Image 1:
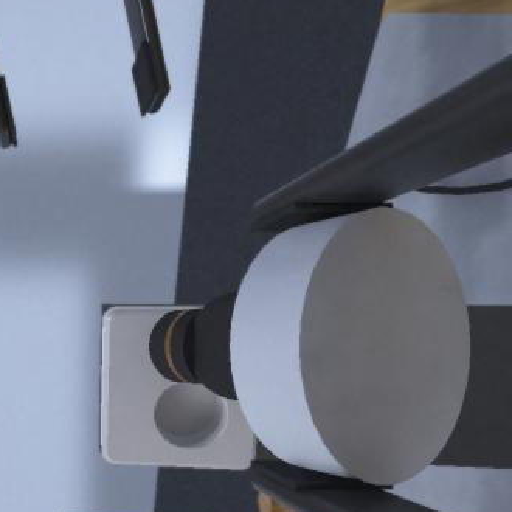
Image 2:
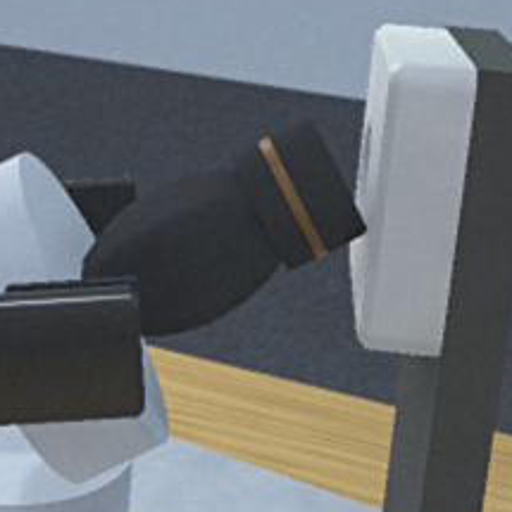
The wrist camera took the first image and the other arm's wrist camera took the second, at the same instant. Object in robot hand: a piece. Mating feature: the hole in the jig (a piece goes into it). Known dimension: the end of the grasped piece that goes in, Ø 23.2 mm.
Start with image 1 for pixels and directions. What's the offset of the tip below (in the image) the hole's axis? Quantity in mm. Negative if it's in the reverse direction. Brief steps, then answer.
Tip at [176, 346], hole at [190, 414]
Gap along the axis ≈ 6.1 mm
Pushed straight in, it lands at [172, 343]
Its miss has a component of 70.6 px toward the top of the picture
Scale that way ≈ 2.89 px/mm
Offset = 70.6 / 2.89 = 24.4 mm
Final answer: -24.4

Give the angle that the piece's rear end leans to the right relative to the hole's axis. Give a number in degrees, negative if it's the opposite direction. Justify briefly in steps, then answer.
Tip at [176, 346]
50 mm back along its center line: [324, 346]
If it were straight, that would be at [216, 377]
The difference has a component of 118.6 px to the right
At about 4.54 px/mm, that's 118.6 / 4.54 = 26.1 mm
Its rear end leans asin(26.1 / 50) = 31° that way, so its tip points to the left
Final answer: 31

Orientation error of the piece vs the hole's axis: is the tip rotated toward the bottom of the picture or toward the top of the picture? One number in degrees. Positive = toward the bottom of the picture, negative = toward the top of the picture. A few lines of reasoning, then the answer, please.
Tip at [176, 346]
50 mm back along its center line: [324, 346]
If it were straight, that would be at [216, 377]
The difference has a component of 28.0 px toward the top of the picture
At about 4.24 px/mm, that's 28.0 / 4.24 = 6.6 mm
Its rear end leans asin(6.6 / 50) = 8° that way, so its tip points toward the bottom of the picture
Final answer: 8
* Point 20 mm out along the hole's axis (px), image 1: [204, 432]
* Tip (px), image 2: [338, 174]
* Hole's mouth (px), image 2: [363, 180]
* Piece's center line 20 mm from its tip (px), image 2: [238, 224]
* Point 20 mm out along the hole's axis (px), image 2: [262, 170]
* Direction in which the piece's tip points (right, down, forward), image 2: [0.89, -0.45, -0.07]
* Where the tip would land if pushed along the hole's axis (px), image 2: [373, 178]
